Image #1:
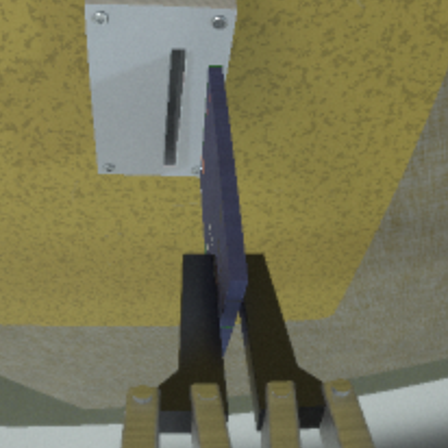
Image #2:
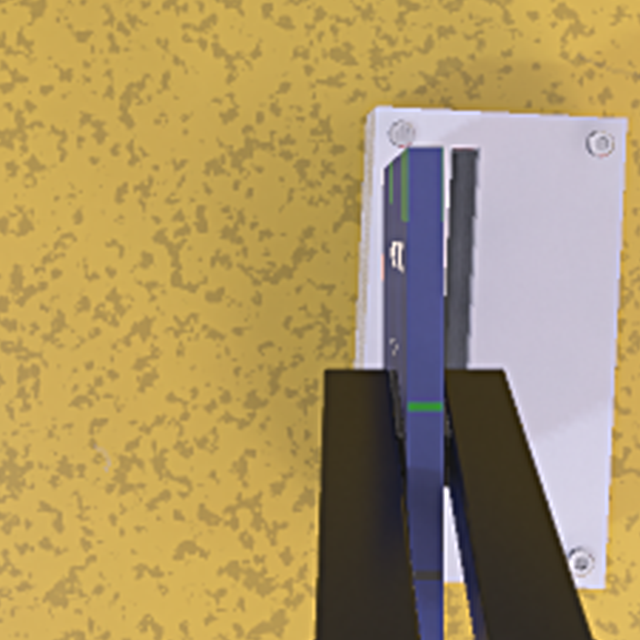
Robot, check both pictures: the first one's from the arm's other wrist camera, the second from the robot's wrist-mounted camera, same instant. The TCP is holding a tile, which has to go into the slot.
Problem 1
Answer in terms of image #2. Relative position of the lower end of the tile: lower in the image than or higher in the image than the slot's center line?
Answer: lower
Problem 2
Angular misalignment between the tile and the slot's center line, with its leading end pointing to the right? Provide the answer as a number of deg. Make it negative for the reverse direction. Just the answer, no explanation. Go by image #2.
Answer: +2
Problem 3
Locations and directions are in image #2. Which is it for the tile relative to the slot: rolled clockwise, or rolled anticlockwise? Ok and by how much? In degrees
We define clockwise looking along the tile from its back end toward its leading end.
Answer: anticlockwise, 3°
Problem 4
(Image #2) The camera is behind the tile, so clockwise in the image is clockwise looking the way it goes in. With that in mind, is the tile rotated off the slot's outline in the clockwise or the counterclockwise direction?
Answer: It's rotated off in the counterclockwise direction.
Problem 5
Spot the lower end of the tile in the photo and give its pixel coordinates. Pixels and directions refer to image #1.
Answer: (209, 129)
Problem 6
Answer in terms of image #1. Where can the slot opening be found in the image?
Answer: (173, 114)
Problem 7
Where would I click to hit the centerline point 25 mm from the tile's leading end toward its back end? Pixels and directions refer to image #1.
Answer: (214, 182)
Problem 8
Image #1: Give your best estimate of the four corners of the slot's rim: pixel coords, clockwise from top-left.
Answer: (171, 49), (186, 50), (175, 166), (163, 165)
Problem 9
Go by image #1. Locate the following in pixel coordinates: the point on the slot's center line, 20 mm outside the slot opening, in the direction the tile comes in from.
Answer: (173, 153)
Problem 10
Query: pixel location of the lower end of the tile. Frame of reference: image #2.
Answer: (394, 346)
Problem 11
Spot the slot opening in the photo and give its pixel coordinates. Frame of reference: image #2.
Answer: (456, 317)
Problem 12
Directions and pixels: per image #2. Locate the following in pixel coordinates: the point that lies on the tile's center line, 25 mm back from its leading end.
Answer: (401, 361)
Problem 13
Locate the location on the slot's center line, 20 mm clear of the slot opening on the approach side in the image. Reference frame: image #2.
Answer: (470, 327)
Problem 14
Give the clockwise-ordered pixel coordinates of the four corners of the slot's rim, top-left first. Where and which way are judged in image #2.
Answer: (451, 147), (477, 148), (461, 486), (435, 485)
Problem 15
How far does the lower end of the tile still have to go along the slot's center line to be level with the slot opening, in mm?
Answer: 11.9 mm
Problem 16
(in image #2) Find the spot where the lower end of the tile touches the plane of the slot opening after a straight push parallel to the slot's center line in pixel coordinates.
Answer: (389, 339)
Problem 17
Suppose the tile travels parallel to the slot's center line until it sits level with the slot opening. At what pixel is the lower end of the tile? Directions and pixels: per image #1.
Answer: (208, 107)
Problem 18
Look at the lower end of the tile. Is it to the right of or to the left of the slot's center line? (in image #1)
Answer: right
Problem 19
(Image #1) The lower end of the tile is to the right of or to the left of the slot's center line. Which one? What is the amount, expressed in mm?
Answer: right, 14.1 mm
